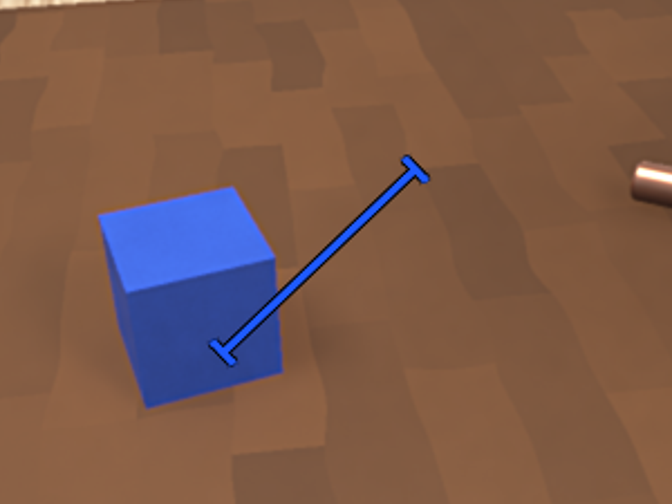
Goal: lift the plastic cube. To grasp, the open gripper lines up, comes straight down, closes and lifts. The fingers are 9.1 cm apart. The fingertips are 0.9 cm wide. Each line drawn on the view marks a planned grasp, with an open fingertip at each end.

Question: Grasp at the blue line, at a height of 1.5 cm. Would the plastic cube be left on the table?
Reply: Yes
